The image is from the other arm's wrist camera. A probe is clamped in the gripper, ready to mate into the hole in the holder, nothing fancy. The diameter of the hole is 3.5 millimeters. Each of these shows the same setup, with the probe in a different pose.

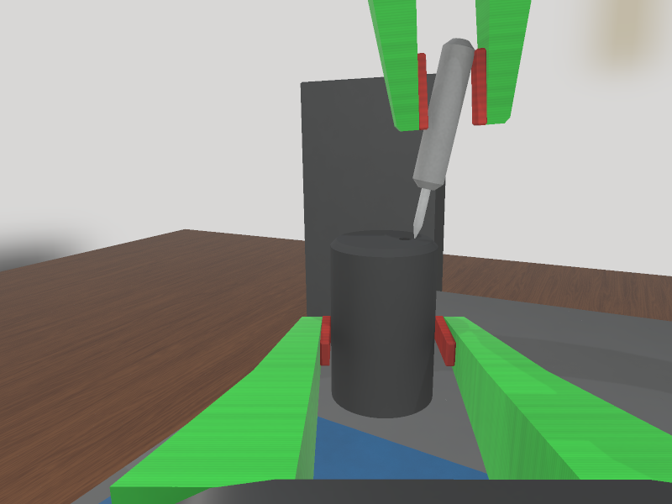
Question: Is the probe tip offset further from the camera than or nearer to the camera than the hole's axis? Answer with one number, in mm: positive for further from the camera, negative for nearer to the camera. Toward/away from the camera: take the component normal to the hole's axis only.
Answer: 0
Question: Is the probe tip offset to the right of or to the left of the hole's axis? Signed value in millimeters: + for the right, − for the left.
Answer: 3
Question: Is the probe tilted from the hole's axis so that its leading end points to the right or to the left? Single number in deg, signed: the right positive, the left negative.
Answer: -11
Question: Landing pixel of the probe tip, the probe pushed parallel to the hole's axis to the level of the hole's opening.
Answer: [414, 238]

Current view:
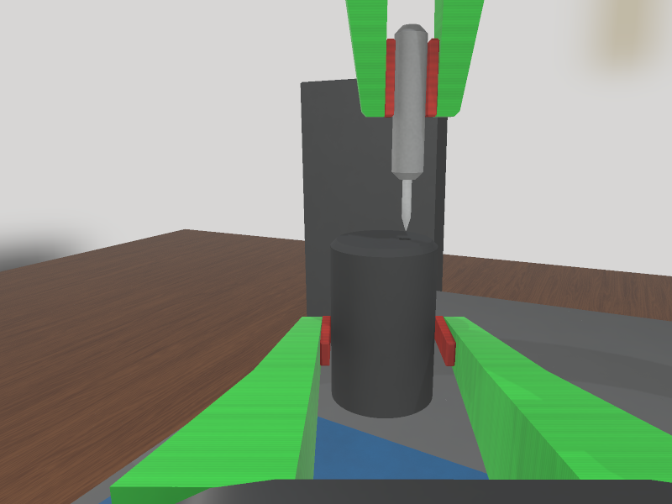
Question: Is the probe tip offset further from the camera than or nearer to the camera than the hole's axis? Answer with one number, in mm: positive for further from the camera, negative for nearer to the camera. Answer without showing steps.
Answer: 0
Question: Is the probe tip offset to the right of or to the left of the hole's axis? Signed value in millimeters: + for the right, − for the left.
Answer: 0
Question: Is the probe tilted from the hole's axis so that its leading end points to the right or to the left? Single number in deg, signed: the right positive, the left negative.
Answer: 0
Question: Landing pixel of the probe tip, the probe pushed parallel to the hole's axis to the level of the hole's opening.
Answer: [405, 239]

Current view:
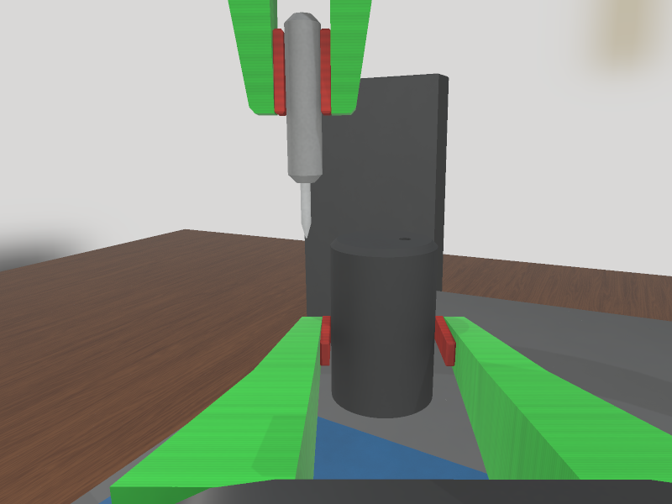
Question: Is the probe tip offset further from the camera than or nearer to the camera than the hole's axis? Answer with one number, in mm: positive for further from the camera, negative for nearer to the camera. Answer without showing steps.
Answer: -13
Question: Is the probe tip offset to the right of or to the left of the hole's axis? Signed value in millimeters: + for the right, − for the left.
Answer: -26
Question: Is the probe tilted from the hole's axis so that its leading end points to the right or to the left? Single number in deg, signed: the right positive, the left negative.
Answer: 0
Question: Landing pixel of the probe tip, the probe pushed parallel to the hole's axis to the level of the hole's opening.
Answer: [306, 248]

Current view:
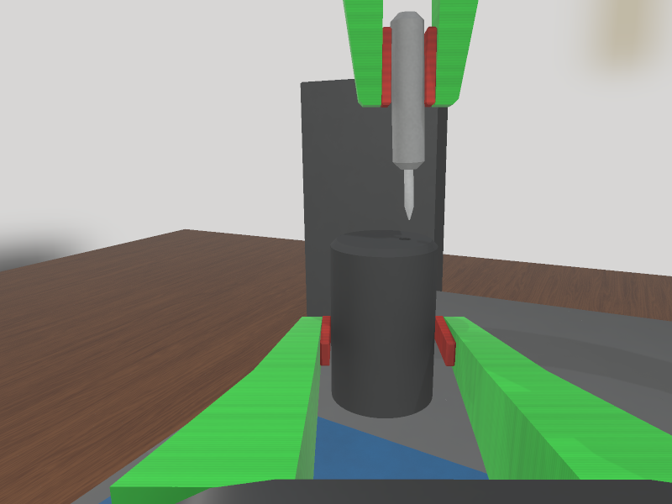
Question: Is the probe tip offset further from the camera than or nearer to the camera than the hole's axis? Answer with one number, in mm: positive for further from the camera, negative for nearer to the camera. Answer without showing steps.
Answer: 0
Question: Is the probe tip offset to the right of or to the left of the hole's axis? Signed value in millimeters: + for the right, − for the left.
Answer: 1
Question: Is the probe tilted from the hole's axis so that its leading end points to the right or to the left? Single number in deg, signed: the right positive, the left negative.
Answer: 2
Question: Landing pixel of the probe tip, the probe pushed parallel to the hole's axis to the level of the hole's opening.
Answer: [408, 238]

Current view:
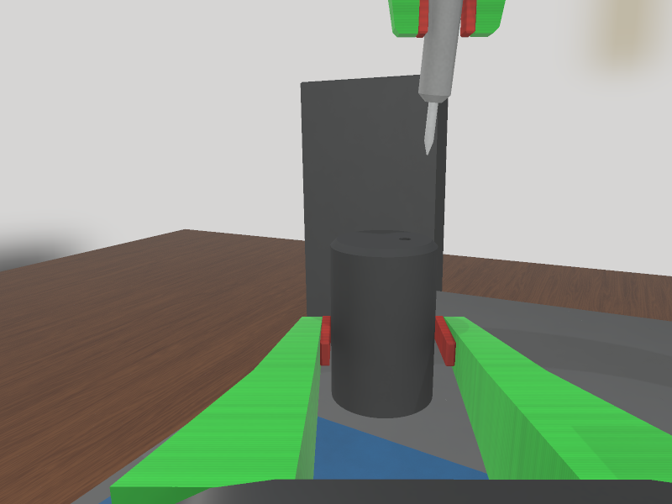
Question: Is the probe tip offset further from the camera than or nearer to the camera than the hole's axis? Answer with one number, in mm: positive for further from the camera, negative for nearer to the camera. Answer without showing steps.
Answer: 4
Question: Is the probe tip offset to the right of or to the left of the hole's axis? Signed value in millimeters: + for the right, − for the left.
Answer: 5
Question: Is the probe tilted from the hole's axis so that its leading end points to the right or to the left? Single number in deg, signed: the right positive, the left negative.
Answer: -5
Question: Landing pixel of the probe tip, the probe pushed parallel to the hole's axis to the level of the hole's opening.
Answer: [424, 236]
